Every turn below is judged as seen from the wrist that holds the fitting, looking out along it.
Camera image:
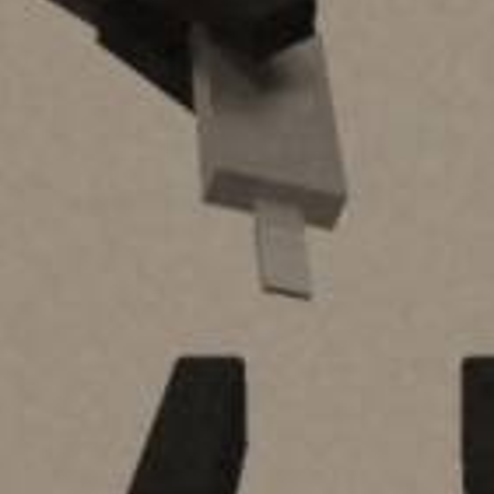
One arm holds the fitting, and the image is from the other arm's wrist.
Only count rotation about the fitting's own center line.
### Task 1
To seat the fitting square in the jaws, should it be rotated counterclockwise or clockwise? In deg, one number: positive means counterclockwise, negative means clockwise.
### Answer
-16
